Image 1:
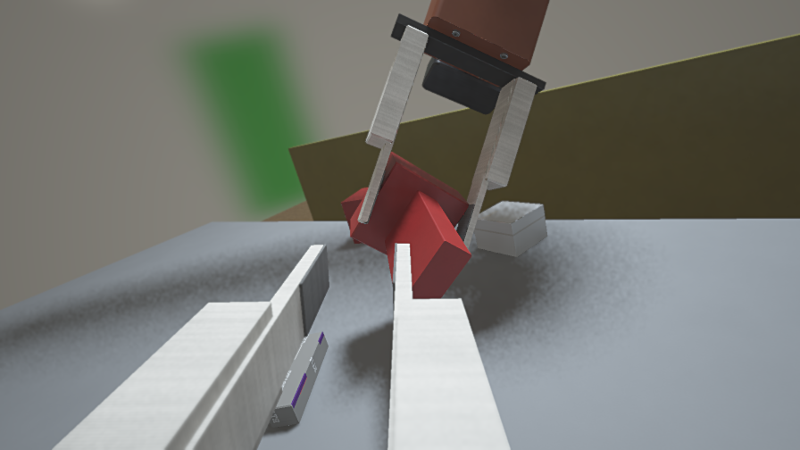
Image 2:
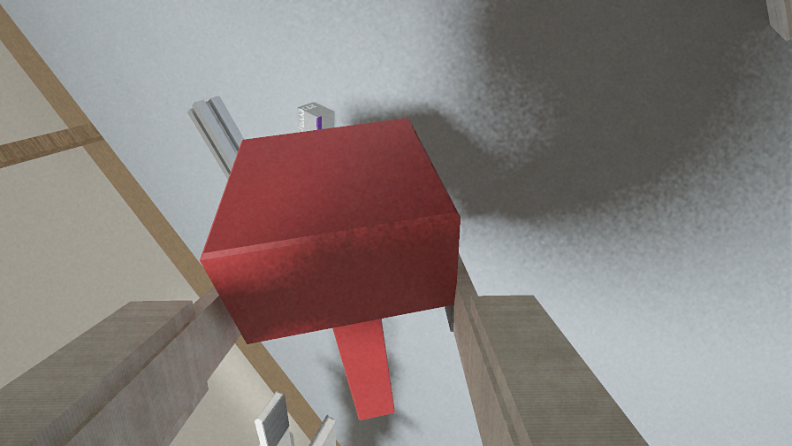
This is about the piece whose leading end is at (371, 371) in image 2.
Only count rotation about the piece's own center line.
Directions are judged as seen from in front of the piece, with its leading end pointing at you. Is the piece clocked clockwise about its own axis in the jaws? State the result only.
Yes
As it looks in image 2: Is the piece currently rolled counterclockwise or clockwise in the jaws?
Counterclockwise
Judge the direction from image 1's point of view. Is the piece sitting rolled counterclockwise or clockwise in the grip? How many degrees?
Clockwise, 10°
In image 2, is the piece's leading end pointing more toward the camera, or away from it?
Away
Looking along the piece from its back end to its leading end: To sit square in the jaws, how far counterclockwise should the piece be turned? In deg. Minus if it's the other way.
-10
